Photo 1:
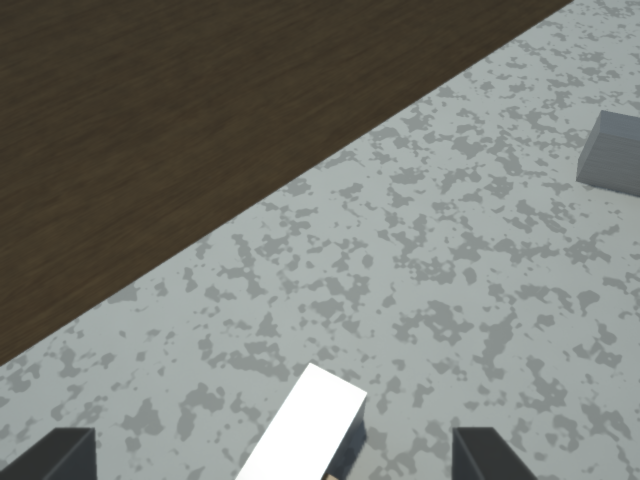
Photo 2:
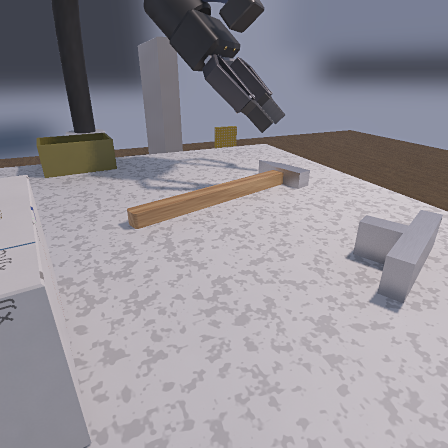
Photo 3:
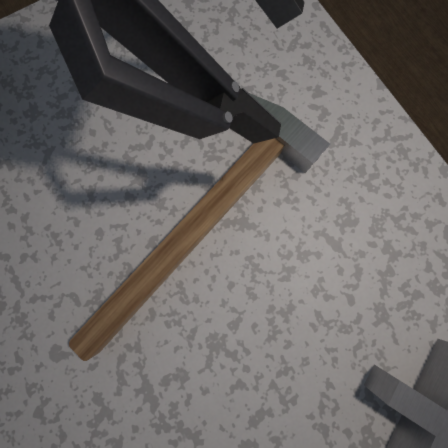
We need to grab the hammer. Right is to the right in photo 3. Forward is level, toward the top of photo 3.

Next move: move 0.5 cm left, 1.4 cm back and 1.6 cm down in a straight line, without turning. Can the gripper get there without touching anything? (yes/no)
yes
